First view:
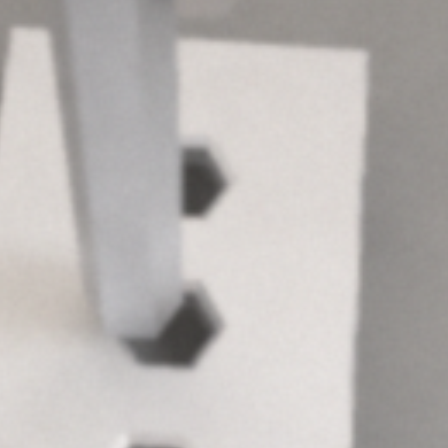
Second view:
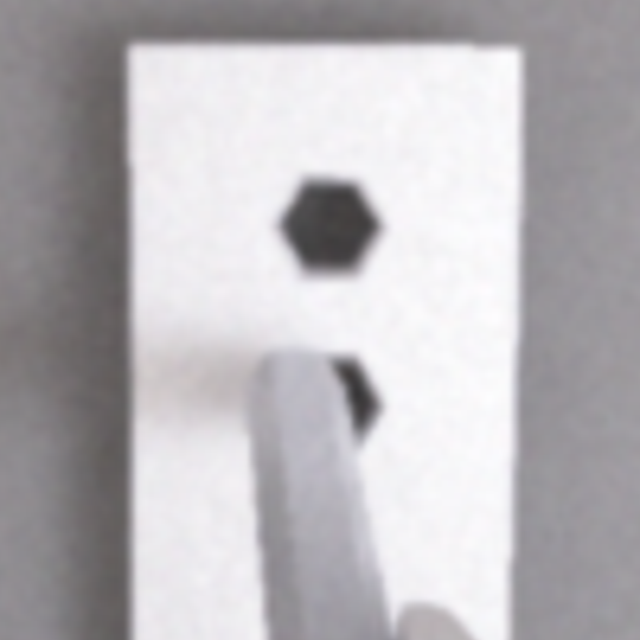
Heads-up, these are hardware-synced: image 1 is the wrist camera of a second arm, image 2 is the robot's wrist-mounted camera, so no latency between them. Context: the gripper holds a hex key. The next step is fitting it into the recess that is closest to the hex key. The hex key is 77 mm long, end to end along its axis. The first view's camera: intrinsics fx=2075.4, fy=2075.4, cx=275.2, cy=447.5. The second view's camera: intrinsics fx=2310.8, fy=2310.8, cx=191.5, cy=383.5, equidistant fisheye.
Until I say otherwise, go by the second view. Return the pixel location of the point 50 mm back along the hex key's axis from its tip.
[326, 610]
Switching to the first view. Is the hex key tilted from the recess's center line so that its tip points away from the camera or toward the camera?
away
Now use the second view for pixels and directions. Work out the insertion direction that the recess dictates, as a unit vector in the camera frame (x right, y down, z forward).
[0.00, -0.20, 0.98]
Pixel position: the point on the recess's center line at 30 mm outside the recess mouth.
[348, 479]
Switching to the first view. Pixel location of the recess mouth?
[166, 322]
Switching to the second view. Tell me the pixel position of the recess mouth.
[327, 405]
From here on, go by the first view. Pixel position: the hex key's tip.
[133, 299]
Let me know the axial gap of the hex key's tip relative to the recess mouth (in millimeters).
0.7 mm
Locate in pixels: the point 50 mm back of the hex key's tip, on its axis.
[112, 28]
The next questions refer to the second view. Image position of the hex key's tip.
[294, 386]
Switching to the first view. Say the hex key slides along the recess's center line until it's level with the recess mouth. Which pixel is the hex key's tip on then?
[133, 303]
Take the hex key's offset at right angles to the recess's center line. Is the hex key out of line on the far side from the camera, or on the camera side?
On the far side from the camera, 2.3 mm.
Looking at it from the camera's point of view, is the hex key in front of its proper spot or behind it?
behind
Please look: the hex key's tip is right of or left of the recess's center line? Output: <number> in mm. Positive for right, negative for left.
-3.0
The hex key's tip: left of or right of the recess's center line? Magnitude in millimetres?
left, 3.0 mm
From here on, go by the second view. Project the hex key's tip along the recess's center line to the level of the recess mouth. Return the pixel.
[293, 385]
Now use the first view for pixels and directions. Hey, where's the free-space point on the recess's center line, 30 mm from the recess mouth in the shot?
[161, 136]
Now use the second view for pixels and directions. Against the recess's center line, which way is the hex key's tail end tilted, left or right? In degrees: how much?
0°
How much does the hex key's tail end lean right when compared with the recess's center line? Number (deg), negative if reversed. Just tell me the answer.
0
